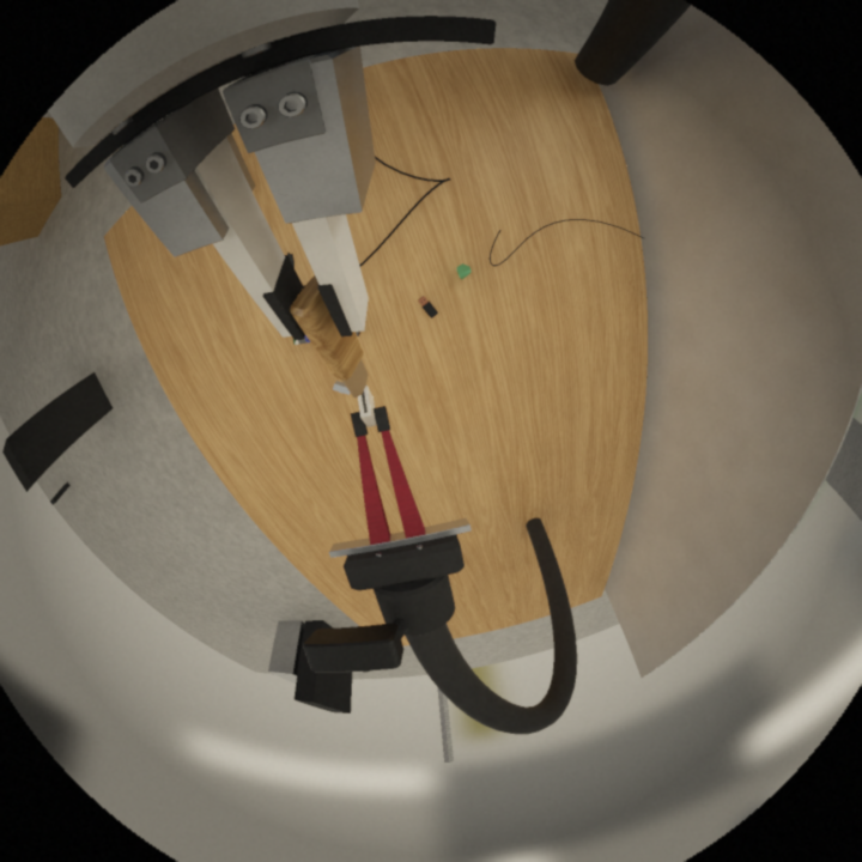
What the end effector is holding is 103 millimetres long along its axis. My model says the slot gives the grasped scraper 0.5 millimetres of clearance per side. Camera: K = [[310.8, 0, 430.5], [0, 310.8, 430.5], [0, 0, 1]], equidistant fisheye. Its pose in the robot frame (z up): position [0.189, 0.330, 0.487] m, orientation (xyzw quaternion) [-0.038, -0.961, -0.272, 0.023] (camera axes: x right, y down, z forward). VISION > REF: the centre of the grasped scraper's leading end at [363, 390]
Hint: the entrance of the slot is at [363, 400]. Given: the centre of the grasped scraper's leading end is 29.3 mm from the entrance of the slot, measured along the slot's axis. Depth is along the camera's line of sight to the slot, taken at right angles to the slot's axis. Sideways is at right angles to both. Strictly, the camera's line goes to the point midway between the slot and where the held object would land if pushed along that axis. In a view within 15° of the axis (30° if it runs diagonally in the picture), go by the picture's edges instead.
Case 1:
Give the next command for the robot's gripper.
Turn the grasped scraper 36 degrees counterclockwise, as seen from its back end. Shift the grasped scraper 3.5 mm left and 5.7 mm to the far side. Then guide it straight in.
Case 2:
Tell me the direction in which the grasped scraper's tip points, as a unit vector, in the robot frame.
[-0.01, 0.72, -0.69]
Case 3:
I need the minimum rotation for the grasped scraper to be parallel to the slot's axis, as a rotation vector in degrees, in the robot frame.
[0, 0, 0]
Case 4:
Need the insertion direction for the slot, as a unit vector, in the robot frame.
[0.00, 0.72, -0.69]
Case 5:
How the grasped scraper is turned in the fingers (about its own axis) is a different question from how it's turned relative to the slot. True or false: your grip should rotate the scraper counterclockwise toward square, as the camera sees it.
True
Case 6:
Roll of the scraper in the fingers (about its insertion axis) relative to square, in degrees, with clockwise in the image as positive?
24°
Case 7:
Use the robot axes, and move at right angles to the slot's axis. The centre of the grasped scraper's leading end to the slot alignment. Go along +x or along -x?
+x
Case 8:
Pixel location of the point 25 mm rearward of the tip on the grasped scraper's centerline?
[354, 374]
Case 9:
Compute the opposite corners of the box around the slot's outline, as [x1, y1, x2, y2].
[360, 389, 367, 412]
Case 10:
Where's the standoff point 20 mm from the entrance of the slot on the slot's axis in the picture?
[358, 391]
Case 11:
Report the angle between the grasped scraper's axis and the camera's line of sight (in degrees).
25
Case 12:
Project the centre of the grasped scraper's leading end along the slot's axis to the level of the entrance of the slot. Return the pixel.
[371, 404]
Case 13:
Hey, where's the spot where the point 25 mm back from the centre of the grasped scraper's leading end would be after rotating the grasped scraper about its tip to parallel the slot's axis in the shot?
[354, 374]
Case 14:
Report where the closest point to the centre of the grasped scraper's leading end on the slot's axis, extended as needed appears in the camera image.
[355, 386]
